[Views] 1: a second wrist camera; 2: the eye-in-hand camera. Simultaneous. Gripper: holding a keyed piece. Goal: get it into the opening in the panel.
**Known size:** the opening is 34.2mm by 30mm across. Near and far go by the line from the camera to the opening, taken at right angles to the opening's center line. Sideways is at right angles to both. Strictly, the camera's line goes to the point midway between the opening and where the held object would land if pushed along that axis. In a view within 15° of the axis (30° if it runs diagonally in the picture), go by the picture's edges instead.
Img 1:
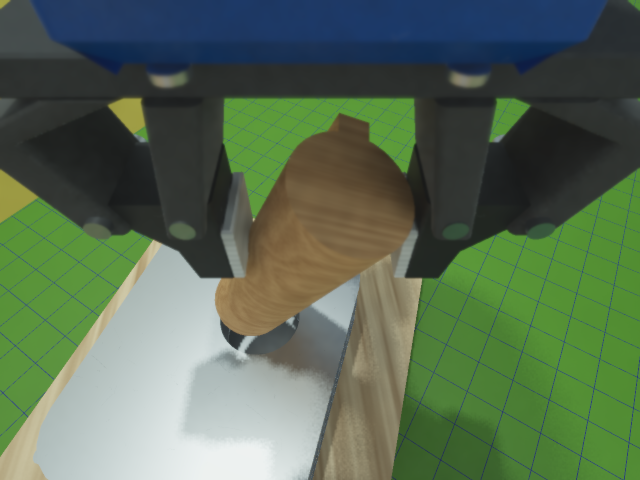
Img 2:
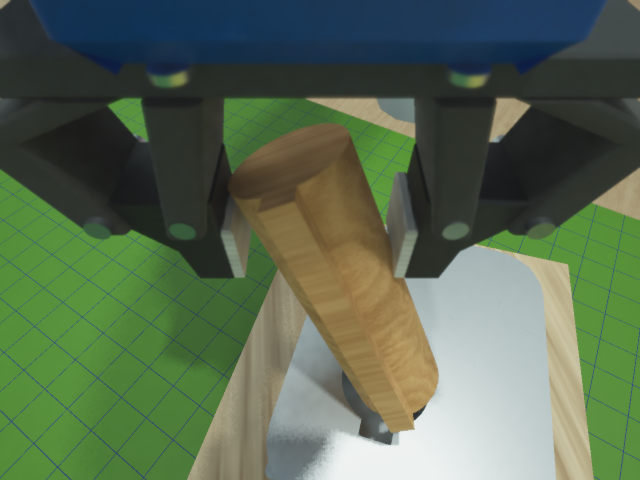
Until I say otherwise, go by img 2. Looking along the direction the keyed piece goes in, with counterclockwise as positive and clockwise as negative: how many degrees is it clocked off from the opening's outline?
16°

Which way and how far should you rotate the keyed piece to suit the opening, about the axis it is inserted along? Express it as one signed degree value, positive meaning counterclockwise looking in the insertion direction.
-16°

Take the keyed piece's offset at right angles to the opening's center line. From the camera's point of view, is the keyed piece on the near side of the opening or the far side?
The near side.

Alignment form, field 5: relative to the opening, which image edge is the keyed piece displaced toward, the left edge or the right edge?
Right edge

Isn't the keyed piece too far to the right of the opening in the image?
Yes

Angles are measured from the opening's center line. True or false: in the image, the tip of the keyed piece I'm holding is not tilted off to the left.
True

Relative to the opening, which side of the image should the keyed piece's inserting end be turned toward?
Left

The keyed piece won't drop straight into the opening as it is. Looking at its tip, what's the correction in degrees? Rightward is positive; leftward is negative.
-26°
